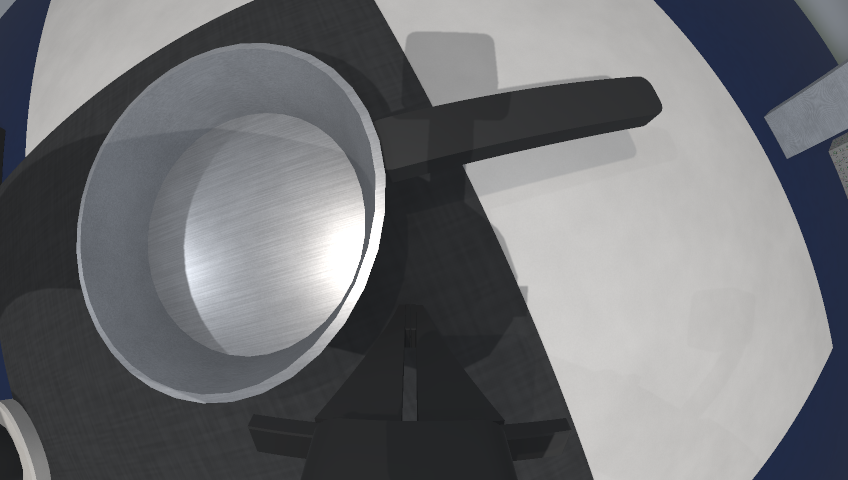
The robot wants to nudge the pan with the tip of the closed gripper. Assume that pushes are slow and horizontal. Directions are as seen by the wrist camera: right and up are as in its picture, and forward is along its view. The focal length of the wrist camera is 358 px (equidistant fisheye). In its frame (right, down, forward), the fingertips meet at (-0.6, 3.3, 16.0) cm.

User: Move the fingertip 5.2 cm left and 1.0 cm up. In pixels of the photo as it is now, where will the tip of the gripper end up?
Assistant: (299, 289)

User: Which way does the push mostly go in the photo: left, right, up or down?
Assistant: left

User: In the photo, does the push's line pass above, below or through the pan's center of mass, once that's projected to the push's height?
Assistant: Below it

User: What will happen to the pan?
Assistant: It slides, and turns clockwise by about 20° (seen from above).
